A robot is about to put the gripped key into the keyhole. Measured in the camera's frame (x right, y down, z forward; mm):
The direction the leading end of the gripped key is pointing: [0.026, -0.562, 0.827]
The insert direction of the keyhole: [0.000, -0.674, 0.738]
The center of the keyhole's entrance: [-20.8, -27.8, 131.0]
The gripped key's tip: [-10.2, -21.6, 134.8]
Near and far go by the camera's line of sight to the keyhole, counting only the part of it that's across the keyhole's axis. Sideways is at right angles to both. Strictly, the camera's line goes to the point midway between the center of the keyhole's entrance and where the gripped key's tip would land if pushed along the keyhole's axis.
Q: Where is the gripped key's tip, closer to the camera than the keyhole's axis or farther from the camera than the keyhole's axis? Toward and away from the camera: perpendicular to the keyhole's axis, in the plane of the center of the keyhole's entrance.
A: Farther

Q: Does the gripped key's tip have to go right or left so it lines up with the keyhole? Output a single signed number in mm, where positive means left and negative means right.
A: 12

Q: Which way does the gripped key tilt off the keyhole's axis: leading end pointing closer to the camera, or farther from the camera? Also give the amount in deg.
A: 8 degrees farther

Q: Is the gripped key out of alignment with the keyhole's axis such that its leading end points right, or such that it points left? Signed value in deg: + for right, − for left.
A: 3
